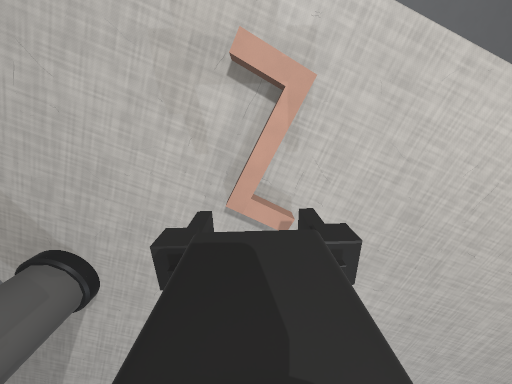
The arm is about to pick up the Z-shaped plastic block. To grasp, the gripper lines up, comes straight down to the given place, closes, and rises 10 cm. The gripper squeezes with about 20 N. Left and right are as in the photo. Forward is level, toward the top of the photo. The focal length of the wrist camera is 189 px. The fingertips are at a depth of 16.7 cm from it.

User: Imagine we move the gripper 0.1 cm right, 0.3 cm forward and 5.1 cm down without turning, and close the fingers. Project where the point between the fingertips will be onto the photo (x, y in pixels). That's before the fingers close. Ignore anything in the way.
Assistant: (255, 198)

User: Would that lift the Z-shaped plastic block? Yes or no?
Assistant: Yes
